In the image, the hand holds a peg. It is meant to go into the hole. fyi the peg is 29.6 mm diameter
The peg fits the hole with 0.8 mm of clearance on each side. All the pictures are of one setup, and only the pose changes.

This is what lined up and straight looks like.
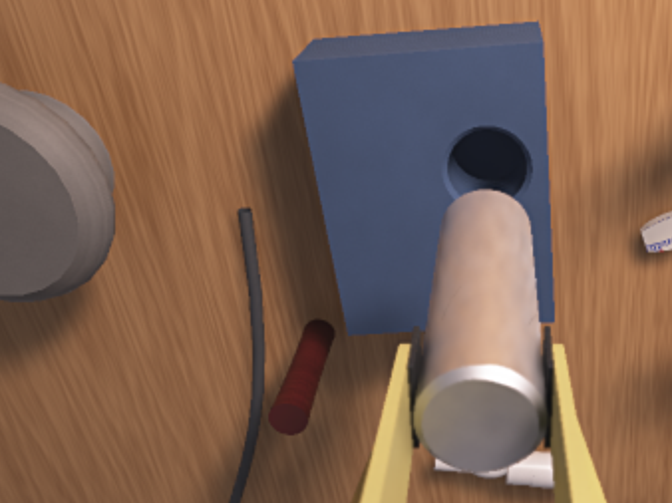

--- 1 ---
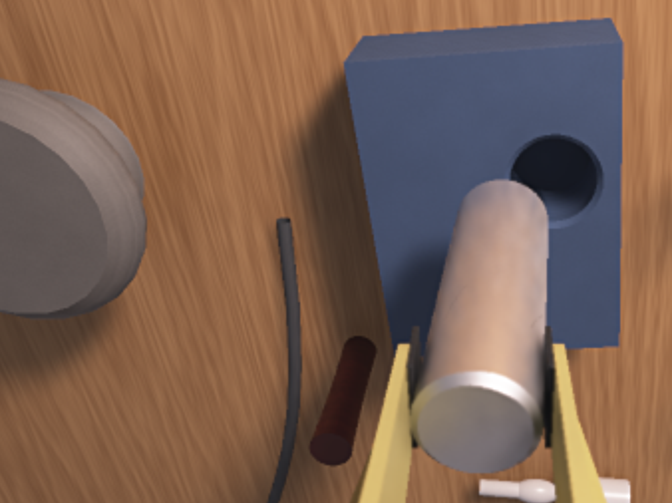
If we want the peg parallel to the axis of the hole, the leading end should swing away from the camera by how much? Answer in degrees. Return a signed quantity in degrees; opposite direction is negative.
+1.8
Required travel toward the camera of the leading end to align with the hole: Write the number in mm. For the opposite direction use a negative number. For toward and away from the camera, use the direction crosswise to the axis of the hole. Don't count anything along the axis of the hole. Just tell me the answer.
+1
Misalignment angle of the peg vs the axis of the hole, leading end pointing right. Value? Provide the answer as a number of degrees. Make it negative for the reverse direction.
+2.7
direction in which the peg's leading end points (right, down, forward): [0.06, -0.57, 0.82]

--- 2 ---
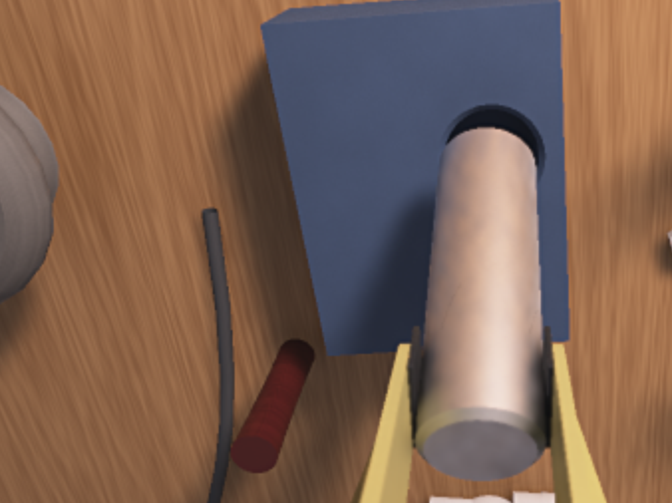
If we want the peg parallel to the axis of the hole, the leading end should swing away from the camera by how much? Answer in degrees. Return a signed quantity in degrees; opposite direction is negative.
+20.4
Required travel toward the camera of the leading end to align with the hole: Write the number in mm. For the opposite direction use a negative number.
-3
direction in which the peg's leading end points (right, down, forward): [0.01, -0.76, 0.65]

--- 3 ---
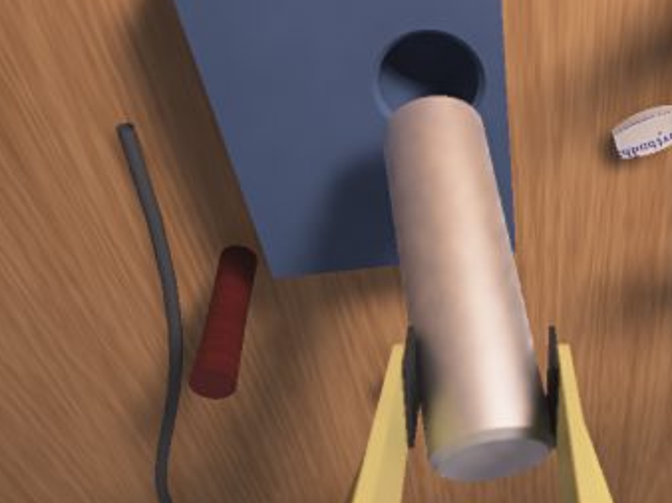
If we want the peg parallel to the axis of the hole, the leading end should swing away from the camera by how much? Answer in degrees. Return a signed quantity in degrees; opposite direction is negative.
+14.6
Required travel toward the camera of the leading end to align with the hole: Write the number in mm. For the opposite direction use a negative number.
+3
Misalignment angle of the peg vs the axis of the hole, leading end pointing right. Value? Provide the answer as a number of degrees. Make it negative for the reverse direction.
-5.2
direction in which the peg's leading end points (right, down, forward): [-0.18, -0.86, 0.48]

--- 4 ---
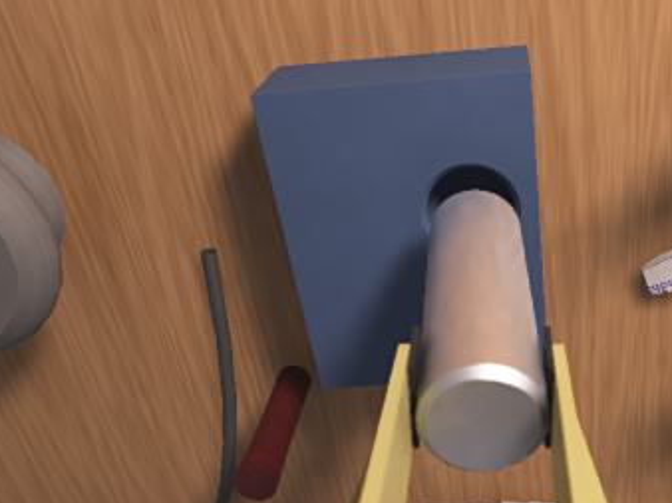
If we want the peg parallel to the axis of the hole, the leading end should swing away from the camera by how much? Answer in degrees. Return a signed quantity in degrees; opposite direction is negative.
-0.3
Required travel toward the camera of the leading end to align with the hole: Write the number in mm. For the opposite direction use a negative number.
-1
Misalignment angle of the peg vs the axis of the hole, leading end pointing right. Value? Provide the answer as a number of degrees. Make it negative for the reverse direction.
-2.3
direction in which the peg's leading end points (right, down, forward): [-0.04, -0.53, 0.85]

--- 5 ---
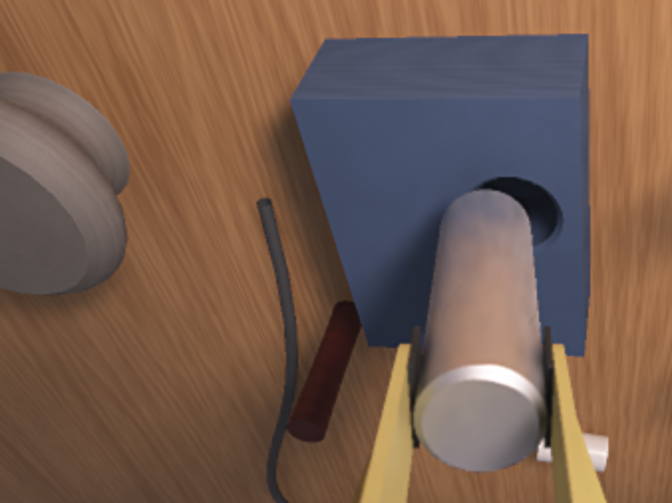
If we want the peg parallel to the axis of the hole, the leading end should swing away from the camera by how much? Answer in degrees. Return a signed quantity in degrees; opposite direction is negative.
-17.6
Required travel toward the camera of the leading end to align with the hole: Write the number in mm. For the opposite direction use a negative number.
-3
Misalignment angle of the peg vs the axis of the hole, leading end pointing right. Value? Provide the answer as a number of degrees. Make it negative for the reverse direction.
-5.2
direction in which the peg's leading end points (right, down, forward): [0.00, -0.53, 0.85]

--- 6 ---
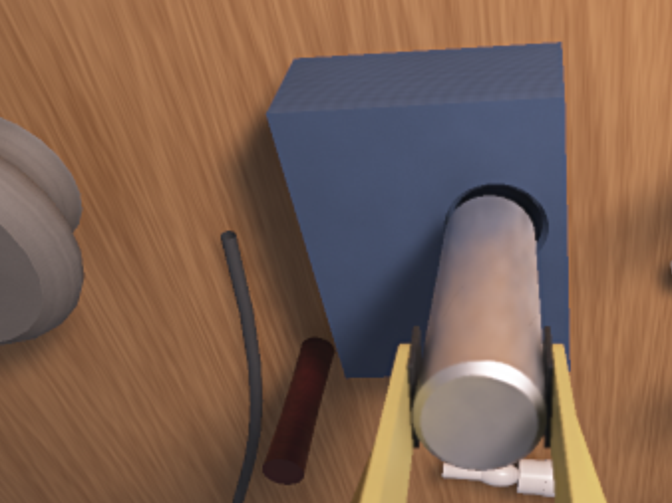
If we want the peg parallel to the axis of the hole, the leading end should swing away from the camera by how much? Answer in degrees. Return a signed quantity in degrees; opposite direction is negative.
-13.2
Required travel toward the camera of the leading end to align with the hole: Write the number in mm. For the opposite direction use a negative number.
-1
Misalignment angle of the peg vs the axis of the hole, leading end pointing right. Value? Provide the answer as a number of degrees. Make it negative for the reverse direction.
-0.3
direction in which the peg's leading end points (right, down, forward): [0.02, -0.50, 0.86]

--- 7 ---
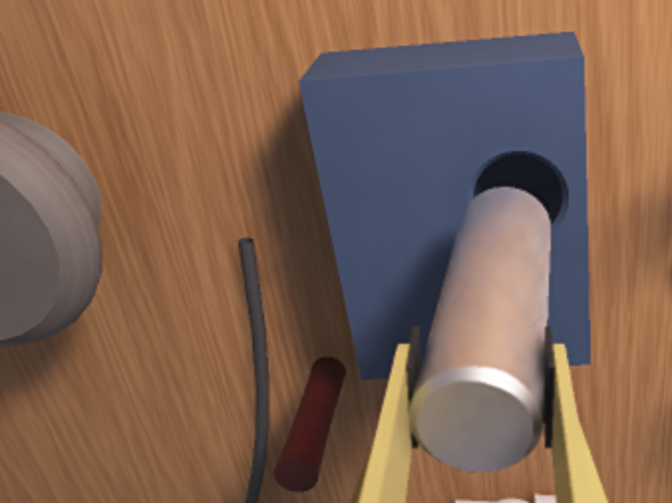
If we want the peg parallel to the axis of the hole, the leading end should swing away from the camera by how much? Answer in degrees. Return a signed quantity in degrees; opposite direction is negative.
+0.3
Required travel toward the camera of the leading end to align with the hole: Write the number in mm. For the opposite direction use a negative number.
+2
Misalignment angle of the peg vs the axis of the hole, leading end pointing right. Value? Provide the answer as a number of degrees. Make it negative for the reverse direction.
+4.4
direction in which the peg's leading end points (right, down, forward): [0.08, -0.54, 0.84]
